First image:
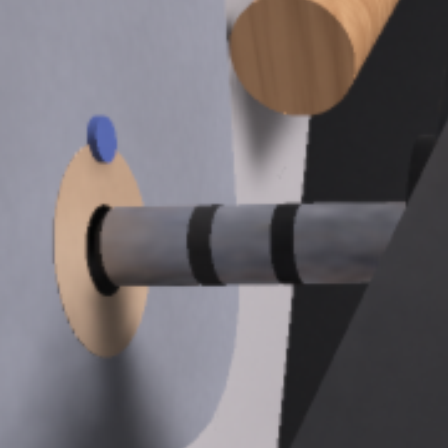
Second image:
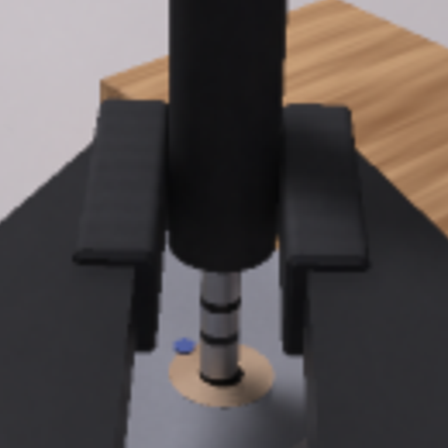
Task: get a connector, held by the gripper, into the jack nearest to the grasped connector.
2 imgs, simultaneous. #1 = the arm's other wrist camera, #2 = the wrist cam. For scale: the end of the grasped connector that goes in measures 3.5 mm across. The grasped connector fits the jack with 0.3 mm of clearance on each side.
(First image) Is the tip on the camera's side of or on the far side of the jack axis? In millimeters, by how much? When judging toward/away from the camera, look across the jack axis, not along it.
camera's side, 0.2 mm
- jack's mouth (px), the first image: (105, 250)
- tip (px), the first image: (107, 247)
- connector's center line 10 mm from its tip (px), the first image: (335, 243)
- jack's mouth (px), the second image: (221, 373)
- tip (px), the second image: (218, 371)
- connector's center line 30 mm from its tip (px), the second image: (226, 74)
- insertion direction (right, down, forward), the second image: [-0.05, 0.87, 0.49]
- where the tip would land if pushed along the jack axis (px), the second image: (218, 373)
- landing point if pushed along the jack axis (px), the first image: (103, 247)
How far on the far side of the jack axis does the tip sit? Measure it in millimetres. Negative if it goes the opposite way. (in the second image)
0.0
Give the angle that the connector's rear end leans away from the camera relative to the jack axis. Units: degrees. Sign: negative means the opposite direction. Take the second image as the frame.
-1
